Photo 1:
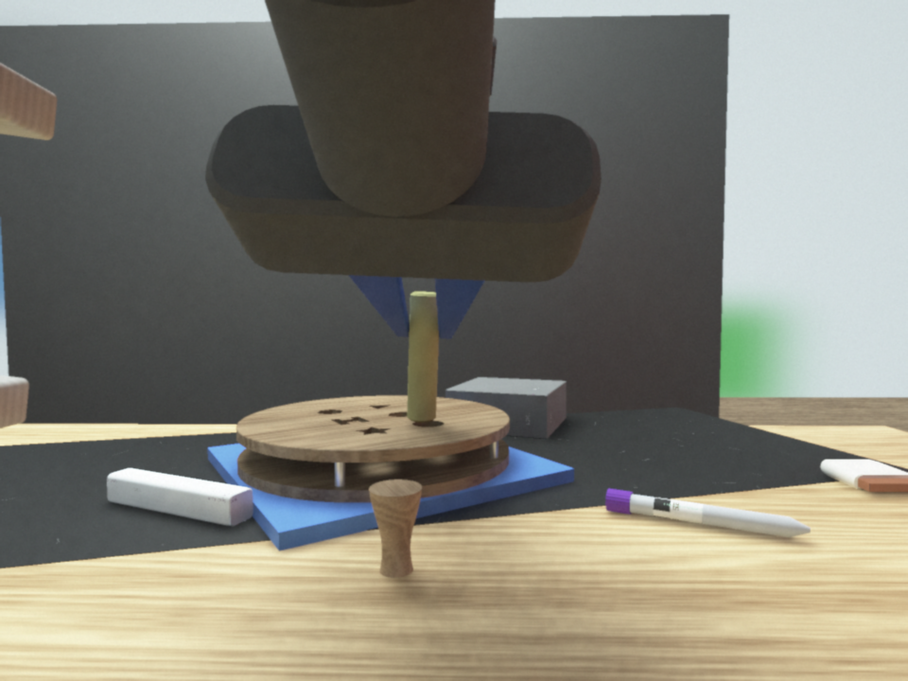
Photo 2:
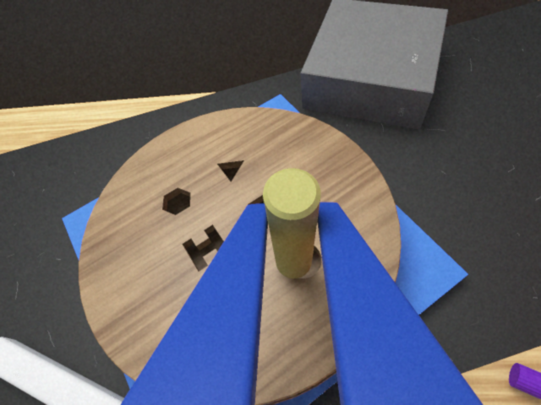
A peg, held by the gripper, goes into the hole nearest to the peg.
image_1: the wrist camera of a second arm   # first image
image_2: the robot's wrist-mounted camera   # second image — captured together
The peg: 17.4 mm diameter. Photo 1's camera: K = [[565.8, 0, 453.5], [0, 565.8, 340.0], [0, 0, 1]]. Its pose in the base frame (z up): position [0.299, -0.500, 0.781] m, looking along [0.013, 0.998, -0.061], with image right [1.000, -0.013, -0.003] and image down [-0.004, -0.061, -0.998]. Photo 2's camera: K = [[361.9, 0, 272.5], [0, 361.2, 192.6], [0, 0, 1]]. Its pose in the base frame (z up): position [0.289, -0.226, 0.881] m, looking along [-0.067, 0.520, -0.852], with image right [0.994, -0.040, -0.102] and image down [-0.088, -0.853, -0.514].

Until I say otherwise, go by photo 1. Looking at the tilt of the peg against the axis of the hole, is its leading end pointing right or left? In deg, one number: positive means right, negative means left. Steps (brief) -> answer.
Leading end at [421, 419]
50 mm back along its center line: [424, 336]
If it were straight, that would be at [420, 335]
The difference has a component of 3.2 px right
At about 1.7 px/mm, that's 3.2 / 1.7 = 1.9 mm
Its tail end leans asin(1.9 / 50) = 2° that way, so its leading end points left
Final answer: -2
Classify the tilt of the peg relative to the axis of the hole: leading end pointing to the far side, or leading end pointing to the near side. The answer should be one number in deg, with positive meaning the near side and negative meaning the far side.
-5
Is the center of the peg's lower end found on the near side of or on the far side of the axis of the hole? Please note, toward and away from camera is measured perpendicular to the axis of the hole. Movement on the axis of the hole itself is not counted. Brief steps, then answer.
Photo 1: leading end at [421, 419], hole at [428, 423]
Photo 2: leading end at [293, 261], hole at [302, 259]
Let g be the gap along the axis, d the offset away from photo 1's camera, and s the offset to the right in photo 1
s ≈ -4.1 mm
In photo 1 it looks 2.8 mm out along the axis: 0.98 g + 0.2 d = 2.8
In photo 2 it looks -0.6 mm out along the axis: 0.35 g + 0.94 d + 0.03 s = -0.6
Solving: g = 3.2 mm, d = -1.7 mm
Final answer: near side
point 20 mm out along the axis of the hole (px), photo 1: [428, 390]
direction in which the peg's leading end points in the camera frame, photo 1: [-0.04, 0.99, 0.14]
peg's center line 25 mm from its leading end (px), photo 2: [293, 245]
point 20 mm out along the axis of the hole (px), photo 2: [300, 243]
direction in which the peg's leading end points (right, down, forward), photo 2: [0.06, 0.45, 0.89]
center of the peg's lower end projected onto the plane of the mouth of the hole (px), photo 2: [294, 263]
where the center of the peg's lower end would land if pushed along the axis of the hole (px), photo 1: [421, 424]
